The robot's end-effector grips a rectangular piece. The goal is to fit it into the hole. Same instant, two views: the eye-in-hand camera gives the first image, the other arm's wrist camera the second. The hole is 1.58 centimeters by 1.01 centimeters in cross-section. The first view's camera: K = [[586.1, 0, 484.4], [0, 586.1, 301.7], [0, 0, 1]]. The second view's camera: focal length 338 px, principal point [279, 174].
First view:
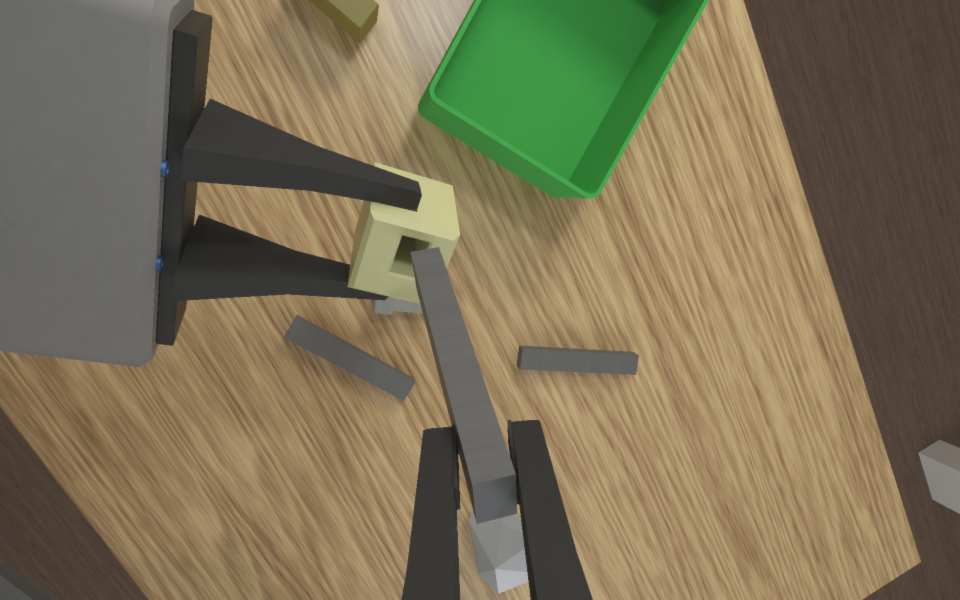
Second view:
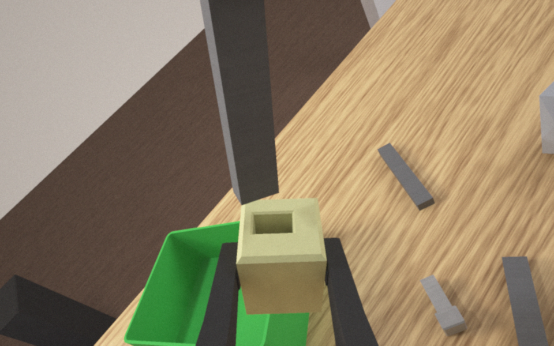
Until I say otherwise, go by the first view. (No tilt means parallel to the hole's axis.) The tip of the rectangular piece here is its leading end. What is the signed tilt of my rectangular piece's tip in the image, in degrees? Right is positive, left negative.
-7°
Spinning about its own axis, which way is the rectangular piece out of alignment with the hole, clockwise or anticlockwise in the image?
It's out anticlockwise.
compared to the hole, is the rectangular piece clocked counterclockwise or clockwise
counterclockwise
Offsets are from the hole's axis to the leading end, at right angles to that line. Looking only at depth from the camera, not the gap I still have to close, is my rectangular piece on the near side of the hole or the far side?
It's on the near side.
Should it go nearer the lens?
No
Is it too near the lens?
Yes
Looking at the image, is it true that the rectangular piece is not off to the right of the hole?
No
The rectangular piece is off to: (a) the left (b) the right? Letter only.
b
